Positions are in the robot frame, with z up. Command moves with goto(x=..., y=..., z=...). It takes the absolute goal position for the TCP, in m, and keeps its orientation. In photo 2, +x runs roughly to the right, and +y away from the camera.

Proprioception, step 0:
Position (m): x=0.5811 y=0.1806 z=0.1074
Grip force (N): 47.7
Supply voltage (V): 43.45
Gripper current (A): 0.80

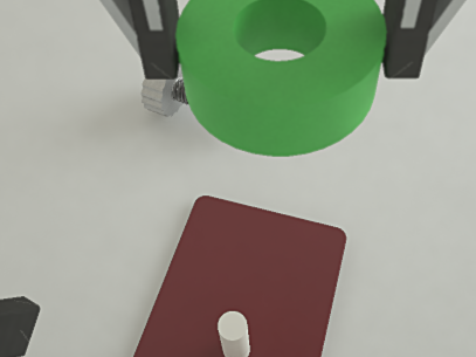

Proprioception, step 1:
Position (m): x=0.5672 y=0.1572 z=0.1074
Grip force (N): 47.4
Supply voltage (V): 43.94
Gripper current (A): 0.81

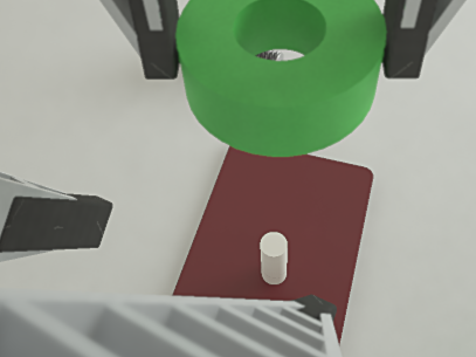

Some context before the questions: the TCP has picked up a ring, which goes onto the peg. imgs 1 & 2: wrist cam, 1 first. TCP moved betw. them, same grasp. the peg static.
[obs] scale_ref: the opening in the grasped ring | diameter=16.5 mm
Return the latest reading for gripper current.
0.81 A
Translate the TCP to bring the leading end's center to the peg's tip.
goto(x=0.5661, y=0.1602, z=0.0307)
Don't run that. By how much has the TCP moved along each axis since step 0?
x=-0.0139 y=-0.0234 z=0.0000
